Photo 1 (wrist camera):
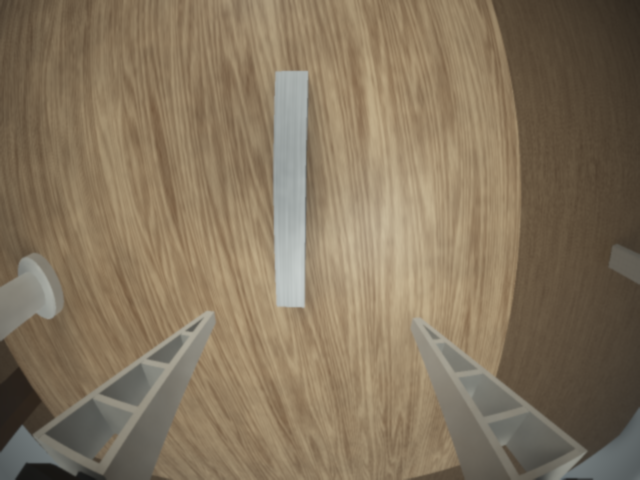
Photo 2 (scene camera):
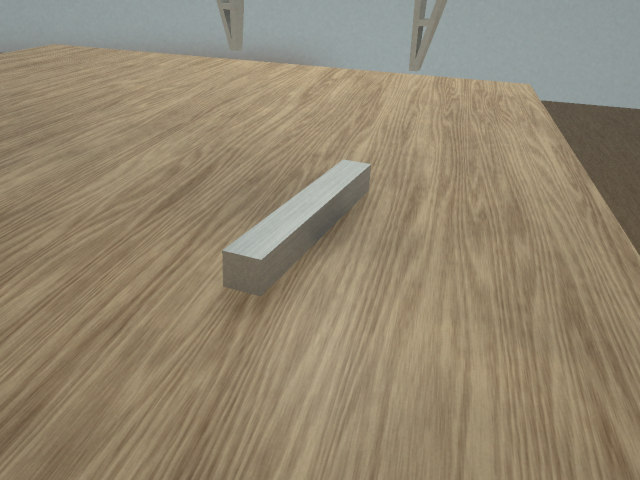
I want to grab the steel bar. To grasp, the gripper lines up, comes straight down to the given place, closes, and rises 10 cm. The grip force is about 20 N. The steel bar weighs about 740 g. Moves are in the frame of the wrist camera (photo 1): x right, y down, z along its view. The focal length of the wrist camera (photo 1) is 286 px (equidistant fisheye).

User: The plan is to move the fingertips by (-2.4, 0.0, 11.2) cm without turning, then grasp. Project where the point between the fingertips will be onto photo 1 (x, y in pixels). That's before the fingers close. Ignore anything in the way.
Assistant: (288, 285)

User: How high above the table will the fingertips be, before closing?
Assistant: 1.0 cm

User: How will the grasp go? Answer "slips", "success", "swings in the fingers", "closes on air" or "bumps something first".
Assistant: swings in the fingers
